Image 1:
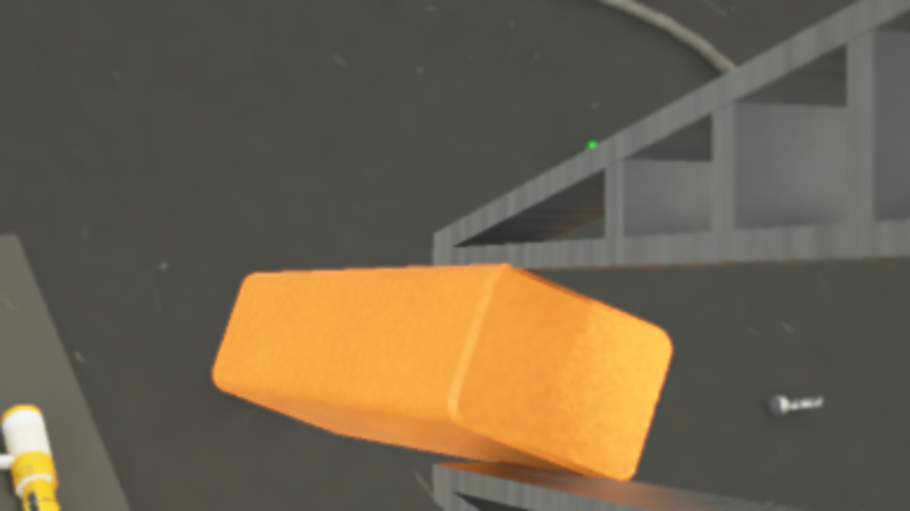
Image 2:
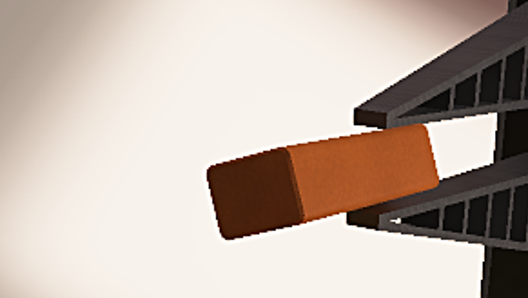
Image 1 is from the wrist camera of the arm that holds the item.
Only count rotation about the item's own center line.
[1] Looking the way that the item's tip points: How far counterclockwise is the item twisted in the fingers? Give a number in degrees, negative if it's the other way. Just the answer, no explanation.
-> -20.4
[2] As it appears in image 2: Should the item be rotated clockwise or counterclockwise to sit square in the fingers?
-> Clockwise
